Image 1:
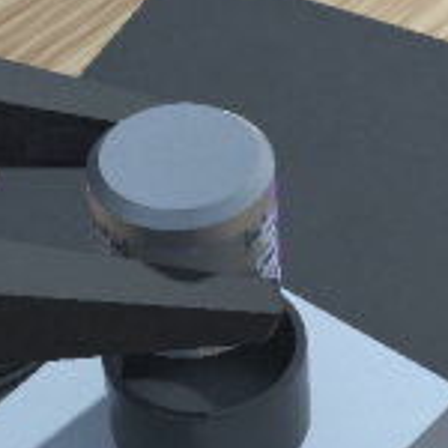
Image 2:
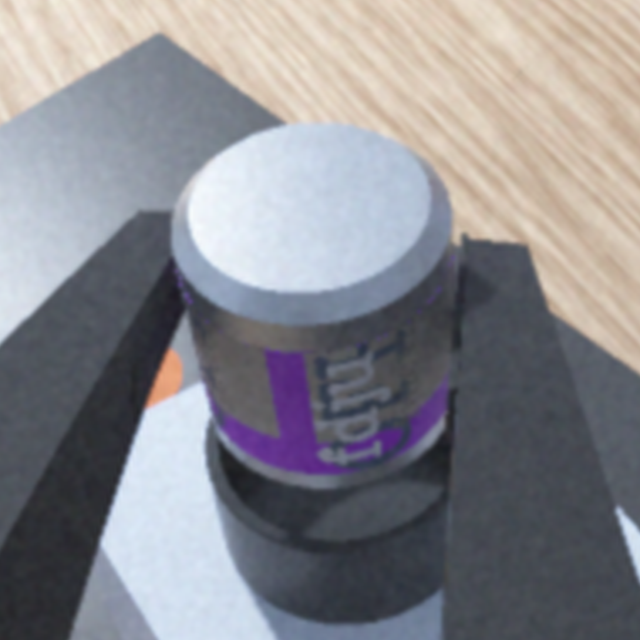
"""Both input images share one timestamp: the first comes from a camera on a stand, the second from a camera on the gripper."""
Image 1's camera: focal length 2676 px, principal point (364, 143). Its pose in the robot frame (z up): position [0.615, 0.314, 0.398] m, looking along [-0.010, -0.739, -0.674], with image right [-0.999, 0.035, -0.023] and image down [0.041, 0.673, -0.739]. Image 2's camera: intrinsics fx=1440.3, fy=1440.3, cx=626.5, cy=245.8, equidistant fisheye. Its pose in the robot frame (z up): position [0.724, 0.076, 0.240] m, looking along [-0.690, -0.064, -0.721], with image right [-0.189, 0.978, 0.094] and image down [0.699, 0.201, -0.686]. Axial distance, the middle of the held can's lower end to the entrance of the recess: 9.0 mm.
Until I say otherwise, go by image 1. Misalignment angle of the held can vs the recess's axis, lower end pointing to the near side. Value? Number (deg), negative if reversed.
1.4
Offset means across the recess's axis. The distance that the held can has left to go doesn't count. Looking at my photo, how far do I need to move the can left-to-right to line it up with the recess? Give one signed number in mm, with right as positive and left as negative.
+1.4 mm
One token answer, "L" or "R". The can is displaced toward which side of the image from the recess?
L
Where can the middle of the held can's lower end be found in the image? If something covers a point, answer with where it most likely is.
(190, 302)
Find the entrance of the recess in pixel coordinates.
(204, 342)
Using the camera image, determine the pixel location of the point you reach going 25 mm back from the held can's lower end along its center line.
(180, 174)
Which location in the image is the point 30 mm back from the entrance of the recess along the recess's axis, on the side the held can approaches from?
(190, 196)
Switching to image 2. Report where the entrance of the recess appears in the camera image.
(339, 435)
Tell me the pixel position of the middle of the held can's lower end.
(333, 396)
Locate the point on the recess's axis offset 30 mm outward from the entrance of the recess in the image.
(321, 252)
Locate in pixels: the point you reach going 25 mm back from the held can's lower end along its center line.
(312, 230)
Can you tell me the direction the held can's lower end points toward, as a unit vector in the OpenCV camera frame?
[-0.07, 0.70, 0.71]
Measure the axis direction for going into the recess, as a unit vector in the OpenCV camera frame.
[-0.09, 0.69, 0.72]
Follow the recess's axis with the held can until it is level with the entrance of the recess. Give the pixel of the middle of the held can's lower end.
(338, 445)
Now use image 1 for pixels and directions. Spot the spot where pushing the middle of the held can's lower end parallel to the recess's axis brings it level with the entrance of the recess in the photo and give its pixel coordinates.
(194, 344)
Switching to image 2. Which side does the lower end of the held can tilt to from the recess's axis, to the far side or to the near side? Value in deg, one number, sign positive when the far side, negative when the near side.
-1.1
